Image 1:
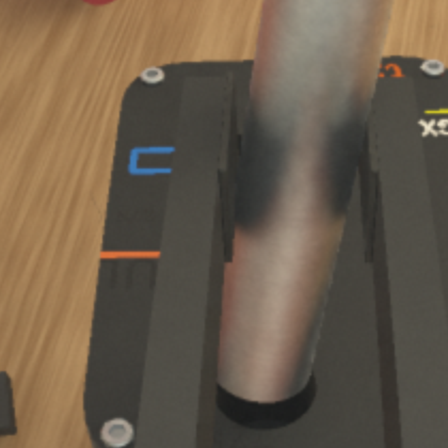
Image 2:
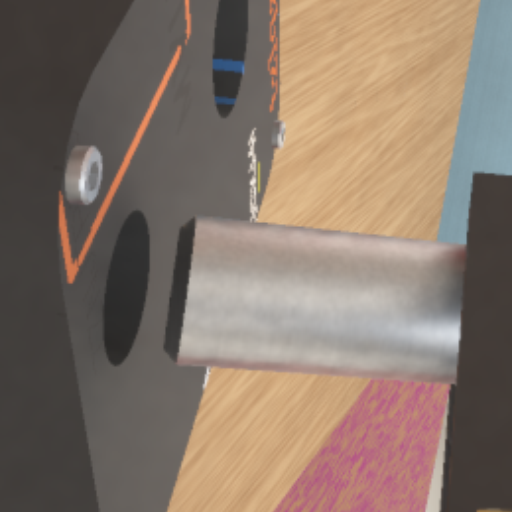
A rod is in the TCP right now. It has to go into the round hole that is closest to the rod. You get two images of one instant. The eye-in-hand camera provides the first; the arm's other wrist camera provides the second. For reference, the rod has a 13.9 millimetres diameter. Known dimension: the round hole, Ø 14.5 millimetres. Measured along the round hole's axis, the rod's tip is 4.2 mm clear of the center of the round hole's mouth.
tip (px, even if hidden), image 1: [258, 372]
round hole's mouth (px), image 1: [264, 386]
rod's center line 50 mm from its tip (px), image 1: [319, 48]
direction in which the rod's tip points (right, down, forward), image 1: [-0.16, 0.91, 0.39]
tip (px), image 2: [171, 287]
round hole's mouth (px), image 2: [128, 287]
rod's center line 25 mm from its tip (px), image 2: [432, 311]
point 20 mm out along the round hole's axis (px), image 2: [342, 306]
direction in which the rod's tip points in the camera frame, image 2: [-0.95, -0.13, -0.29]
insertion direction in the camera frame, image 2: [-0.99, -0.10, -0.07]
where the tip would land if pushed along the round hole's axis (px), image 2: [126, 283]
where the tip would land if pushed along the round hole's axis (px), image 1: [259, 388]
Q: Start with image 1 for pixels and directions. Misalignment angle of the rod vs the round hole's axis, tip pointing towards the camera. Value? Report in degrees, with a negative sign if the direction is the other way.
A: +9
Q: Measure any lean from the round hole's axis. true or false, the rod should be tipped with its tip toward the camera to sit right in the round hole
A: false
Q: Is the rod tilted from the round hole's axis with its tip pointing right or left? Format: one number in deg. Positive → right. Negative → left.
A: -10
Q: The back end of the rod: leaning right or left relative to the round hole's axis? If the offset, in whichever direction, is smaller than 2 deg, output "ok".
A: right
